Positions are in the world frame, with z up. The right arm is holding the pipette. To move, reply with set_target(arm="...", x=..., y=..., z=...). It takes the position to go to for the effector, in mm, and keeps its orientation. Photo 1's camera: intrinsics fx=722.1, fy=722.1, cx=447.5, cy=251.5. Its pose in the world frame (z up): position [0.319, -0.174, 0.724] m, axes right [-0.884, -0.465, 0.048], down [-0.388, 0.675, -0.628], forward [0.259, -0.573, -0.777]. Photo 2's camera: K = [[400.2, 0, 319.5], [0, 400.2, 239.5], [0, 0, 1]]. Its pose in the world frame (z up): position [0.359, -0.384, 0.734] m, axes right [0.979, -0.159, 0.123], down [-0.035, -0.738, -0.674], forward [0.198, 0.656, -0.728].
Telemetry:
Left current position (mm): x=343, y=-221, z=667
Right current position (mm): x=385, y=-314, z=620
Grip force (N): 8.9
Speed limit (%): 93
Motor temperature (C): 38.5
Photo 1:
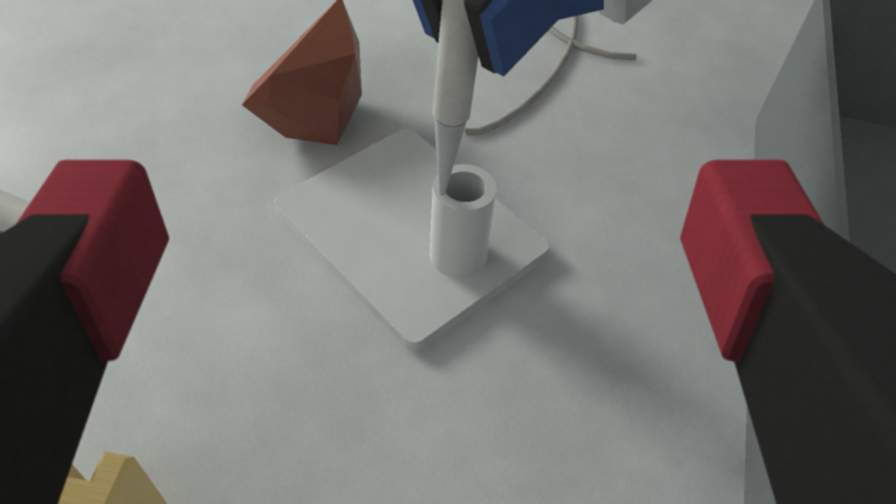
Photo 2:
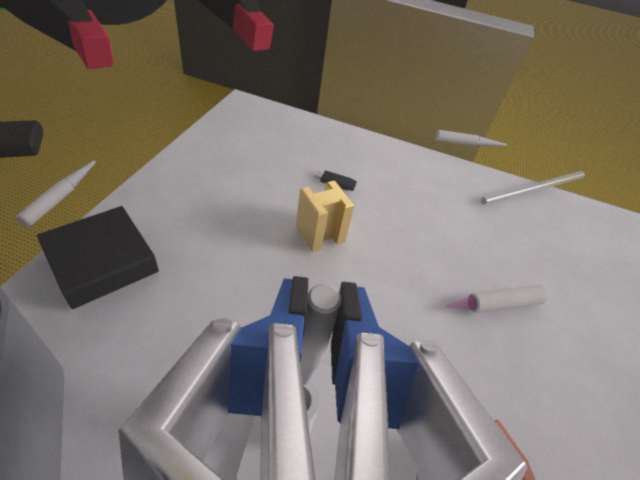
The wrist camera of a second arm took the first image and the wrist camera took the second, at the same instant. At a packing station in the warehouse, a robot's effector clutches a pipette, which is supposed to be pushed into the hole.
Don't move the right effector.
set_target(arm="right", x=385, y=-314, z=620)
